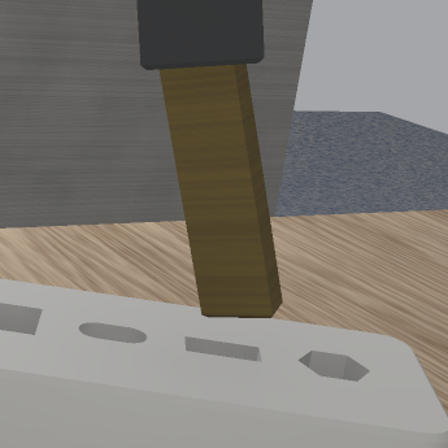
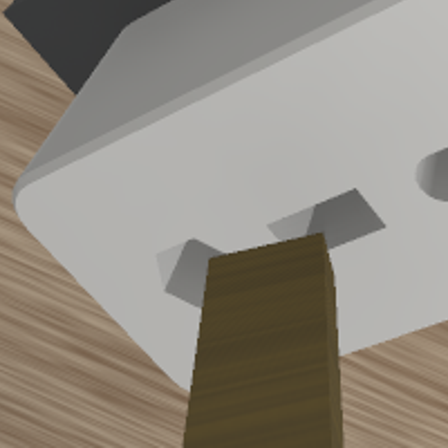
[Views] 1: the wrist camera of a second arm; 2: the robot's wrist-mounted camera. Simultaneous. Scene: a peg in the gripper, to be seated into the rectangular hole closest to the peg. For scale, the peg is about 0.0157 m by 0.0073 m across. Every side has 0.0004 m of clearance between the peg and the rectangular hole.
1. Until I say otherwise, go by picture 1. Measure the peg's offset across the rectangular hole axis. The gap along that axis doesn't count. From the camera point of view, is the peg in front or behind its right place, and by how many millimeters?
In front, 5.1 mm
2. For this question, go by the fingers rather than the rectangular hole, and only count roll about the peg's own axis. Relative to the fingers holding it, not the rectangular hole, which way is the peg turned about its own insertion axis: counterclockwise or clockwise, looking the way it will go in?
Clockwise
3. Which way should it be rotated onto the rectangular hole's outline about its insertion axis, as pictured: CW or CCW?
CCW
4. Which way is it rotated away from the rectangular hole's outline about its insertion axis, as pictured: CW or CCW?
CW
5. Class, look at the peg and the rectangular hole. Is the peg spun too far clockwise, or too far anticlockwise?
clockwise
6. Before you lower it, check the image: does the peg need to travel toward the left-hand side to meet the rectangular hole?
Yes
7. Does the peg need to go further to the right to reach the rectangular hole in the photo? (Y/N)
N
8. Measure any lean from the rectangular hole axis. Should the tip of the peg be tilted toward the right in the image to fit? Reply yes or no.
no
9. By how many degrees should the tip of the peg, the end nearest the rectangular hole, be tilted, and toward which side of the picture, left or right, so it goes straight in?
17° to the left
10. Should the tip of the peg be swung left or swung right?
It should be swung left.
